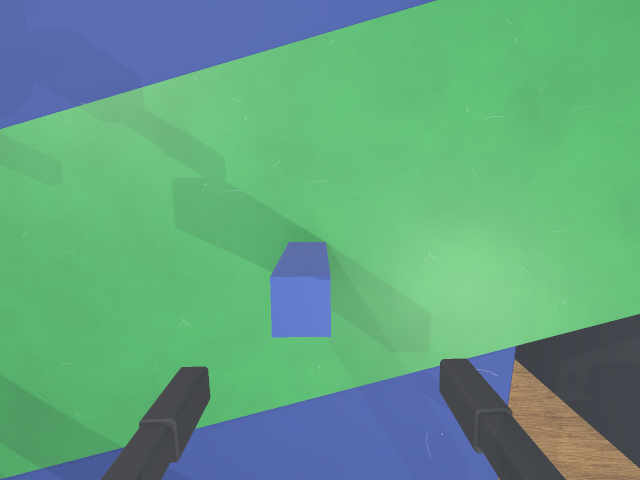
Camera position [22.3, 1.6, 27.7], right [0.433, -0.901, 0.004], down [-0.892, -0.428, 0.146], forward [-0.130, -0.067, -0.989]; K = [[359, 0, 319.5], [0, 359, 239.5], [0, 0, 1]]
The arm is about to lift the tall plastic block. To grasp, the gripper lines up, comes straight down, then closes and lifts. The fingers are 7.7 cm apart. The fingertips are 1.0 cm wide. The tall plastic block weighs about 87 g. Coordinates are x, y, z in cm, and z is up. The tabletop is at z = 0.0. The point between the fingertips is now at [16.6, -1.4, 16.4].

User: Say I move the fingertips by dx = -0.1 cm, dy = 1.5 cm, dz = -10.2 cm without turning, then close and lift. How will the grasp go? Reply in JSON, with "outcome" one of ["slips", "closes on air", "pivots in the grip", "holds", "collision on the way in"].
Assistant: {"outcome": "holds"}

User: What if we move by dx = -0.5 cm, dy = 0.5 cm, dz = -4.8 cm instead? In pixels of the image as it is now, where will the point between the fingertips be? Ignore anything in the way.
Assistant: [308, 330]

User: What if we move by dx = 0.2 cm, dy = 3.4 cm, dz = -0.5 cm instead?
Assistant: [237, 325]

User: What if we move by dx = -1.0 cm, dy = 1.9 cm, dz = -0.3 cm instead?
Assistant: [261, 375]

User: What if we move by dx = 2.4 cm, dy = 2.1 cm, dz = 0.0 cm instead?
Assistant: [299, 290]

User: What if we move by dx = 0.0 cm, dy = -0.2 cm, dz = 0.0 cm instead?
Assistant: [331, 382]

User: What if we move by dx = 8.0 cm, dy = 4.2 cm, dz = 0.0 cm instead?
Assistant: [315, 98]

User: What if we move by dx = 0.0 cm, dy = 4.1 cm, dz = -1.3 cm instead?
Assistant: [222, 315]
